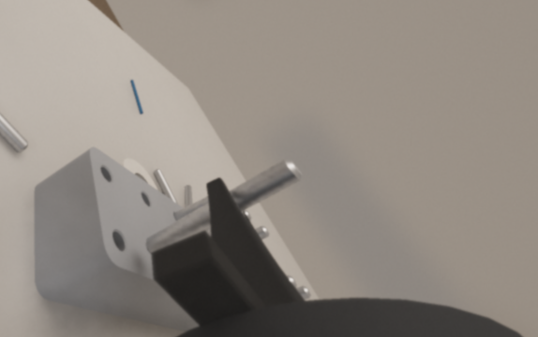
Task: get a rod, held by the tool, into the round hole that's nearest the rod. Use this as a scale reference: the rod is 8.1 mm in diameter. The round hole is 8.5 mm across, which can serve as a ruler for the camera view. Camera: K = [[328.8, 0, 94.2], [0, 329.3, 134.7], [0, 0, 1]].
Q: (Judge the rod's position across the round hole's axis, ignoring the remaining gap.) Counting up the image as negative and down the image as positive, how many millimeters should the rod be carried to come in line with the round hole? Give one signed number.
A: -8 mm

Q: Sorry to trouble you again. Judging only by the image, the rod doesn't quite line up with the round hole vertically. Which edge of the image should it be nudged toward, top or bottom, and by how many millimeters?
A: Top, 8 mm

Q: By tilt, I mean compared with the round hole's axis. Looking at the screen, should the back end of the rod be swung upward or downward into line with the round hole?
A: downward

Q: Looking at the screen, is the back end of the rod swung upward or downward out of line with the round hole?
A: upward

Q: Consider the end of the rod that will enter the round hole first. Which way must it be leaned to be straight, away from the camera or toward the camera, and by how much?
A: Toward the camera, 5°

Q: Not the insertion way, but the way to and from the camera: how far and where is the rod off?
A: 8 mm too far from the camera

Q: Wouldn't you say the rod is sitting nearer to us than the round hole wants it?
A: No

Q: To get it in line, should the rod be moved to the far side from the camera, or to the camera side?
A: To the camera side, 8 mm.
